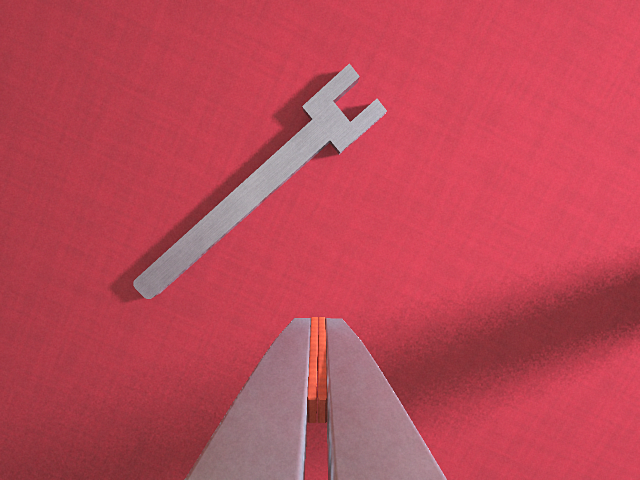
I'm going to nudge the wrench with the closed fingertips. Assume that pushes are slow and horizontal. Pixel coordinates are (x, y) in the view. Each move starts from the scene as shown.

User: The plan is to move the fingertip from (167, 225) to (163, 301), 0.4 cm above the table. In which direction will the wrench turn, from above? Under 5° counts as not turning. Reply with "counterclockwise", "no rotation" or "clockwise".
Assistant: counterclockwise

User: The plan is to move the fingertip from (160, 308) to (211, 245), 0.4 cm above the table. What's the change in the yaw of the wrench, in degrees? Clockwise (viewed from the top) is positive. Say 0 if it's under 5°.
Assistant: 0

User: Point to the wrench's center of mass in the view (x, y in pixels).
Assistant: (261, 185)

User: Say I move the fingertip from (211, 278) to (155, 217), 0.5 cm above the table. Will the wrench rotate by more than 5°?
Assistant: Yes

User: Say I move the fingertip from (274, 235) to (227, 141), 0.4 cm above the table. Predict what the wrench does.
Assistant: It slides, and turns clockwise by about 30° (seen from above).

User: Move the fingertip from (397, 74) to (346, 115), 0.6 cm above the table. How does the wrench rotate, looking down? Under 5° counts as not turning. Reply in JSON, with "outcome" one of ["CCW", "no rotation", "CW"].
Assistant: {"outcome": "no rotation"}

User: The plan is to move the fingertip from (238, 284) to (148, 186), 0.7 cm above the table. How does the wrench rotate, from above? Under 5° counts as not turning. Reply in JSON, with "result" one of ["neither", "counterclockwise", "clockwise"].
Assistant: {"result": "clockwise"}

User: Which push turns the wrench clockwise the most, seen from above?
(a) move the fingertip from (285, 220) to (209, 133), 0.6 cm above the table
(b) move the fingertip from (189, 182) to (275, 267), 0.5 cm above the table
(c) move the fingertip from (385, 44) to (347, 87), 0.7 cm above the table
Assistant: (a)

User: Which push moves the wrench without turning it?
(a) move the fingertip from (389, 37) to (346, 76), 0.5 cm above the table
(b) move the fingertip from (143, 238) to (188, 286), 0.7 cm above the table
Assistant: (a)
